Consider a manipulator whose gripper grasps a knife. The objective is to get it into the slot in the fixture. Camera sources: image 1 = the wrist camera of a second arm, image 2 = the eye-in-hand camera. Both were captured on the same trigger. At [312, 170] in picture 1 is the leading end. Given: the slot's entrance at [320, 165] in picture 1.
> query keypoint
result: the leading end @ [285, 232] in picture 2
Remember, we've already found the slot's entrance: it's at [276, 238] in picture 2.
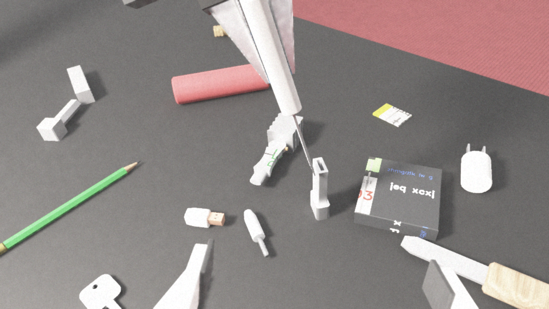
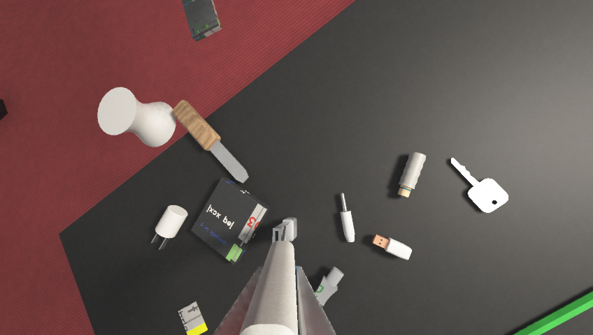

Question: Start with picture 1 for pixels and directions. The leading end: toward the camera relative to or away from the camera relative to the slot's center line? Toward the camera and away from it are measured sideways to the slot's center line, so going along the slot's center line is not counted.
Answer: toward
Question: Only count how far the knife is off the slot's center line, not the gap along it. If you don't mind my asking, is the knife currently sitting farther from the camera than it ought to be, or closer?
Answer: closer
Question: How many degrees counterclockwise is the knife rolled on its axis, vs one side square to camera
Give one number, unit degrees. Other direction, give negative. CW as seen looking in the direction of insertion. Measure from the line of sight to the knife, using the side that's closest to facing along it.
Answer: +3
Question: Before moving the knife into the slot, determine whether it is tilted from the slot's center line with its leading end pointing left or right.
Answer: right
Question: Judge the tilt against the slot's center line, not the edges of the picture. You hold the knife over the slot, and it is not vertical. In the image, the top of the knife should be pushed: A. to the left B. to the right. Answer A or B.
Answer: B
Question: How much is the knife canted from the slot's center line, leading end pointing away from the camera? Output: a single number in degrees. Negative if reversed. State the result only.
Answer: +4
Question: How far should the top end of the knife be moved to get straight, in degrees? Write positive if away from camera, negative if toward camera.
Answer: +4°
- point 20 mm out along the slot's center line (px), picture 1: [320, 144]
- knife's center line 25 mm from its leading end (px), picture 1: [304, 147]
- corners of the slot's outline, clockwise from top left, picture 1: [316, 160], [319, 159], [324, 170], [321, 170]
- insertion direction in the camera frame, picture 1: [0.07, 0.75, 0.66]
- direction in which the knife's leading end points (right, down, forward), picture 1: [0.29, 0.68, 0.67]
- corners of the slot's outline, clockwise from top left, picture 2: [275, 230], [278, 231], [278, 246], [275, 246]
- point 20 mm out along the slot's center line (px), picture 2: [268, 244]
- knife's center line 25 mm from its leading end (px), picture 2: [284, 239]
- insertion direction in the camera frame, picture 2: [0.24, 0.09, 0.97]
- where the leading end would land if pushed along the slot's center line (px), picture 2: [285, 232]
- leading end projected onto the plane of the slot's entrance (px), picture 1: [312, 171]
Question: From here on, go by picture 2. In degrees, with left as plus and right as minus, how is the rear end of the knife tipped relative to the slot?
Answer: -14°
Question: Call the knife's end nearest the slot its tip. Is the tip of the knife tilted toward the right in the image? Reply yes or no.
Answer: no
